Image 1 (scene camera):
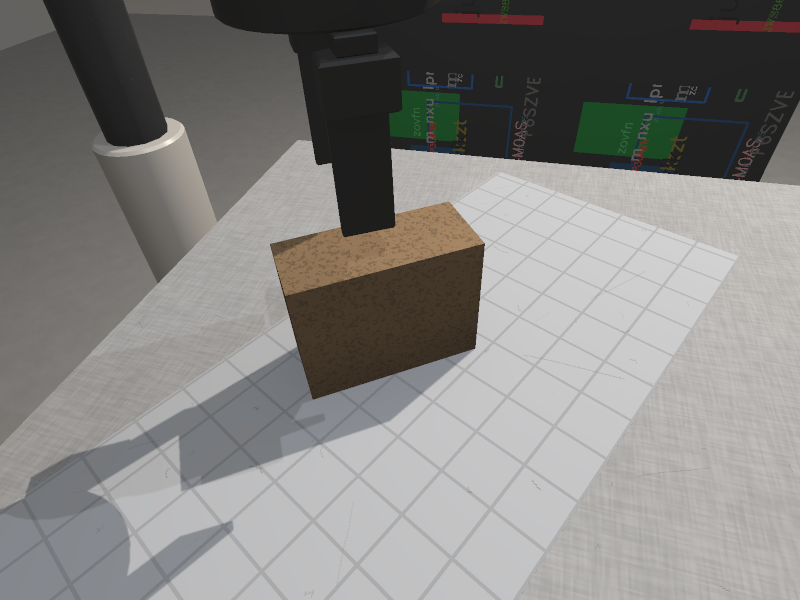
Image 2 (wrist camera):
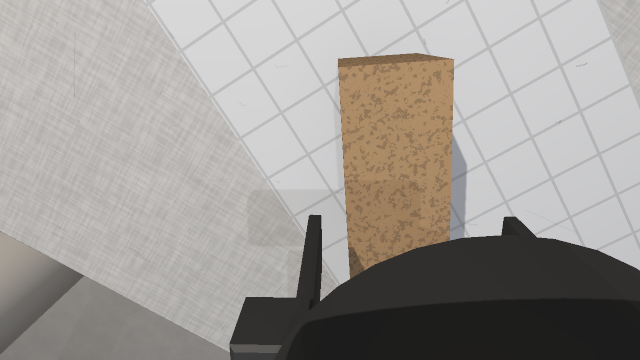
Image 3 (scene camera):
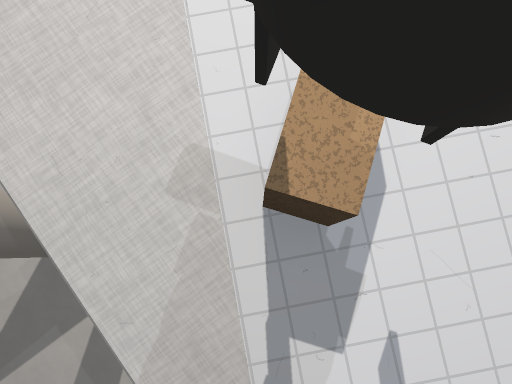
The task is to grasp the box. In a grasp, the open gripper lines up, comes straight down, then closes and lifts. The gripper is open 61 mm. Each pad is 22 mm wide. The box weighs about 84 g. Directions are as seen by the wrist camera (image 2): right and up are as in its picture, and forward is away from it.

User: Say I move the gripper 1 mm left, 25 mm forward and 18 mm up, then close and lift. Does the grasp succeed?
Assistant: No

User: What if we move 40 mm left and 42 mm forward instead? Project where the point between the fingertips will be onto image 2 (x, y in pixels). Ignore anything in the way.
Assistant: (300, 229)

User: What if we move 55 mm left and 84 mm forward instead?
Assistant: (275, 220)

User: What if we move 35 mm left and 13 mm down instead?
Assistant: (308, 281)

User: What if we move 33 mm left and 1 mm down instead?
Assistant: (313, 247)

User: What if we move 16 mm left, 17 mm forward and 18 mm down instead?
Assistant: (359, 283)

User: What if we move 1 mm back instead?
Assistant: (410, 244)

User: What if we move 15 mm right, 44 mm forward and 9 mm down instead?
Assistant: (421, 248)

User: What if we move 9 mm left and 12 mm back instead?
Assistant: (389, 249)
